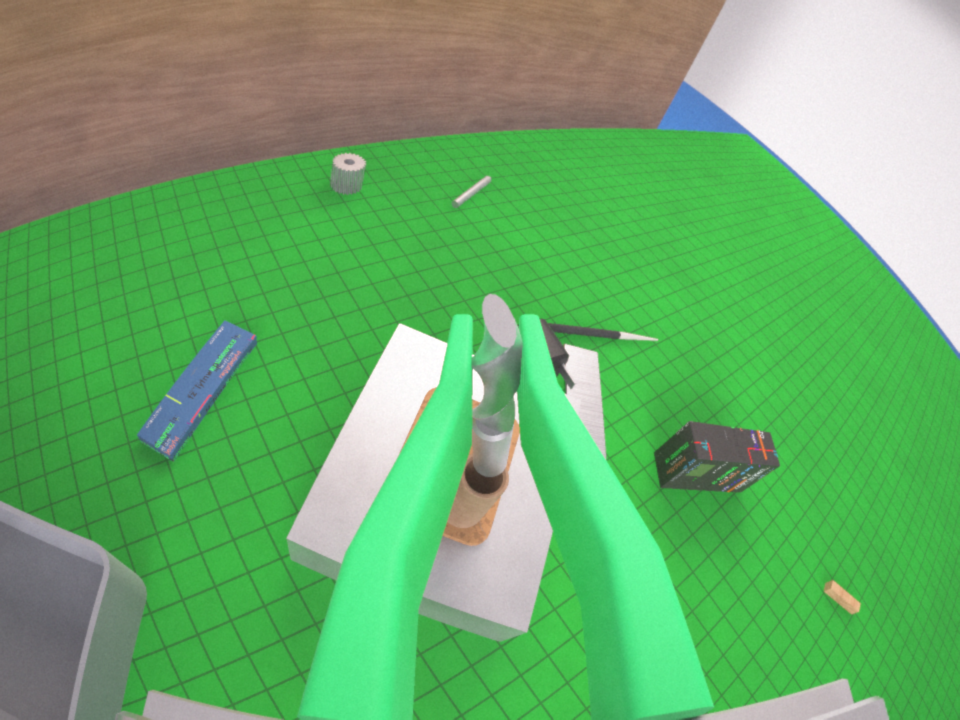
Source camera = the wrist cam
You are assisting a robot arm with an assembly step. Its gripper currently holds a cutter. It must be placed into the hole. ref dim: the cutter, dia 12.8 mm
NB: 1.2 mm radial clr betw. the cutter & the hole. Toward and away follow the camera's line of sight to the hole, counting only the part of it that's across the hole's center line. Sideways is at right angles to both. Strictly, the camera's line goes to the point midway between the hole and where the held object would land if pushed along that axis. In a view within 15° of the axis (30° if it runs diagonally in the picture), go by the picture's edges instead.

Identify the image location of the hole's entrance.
(484, 474)
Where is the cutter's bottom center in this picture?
(489, 461)
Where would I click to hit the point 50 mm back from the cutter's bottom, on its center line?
(493, 414)
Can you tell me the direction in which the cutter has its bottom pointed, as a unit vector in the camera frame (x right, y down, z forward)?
[0.00, 0.45, 0.89]
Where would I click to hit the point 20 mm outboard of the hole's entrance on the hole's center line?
(501, 451)
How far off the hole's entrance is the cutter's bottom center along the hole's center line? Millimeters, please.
2.8 mm
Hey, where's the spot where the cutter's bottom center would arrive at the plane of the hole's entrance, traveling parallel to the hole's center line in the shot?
(487, 464)
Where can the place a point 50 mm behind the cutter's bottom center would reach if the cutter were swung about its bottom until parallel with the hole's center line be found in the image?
(538, 389)
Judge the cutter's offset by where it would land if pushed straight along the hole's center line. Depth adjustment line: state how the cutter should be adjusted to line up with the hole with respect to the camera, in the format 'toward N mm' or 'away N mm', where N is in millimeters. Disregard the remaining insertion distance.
toward 4.4 mm
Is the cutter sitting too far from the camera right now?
Yes
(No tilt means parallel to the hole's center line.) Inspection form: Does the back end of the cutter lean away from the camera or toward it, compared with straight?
The back end leans 18° toward the camera.
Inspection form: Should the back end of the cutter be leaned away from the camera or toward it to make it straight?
The back end should be leaned 18° away from the camera.
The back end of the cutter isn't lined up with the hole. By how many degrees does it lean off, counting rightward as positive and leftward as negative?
-8°
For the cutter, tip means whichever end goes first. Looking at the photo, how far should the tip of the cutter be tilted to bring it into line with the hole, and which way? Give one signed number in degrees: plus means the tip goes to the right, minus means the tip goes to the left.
-8°
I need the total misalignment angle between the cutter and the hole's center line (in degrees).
19°
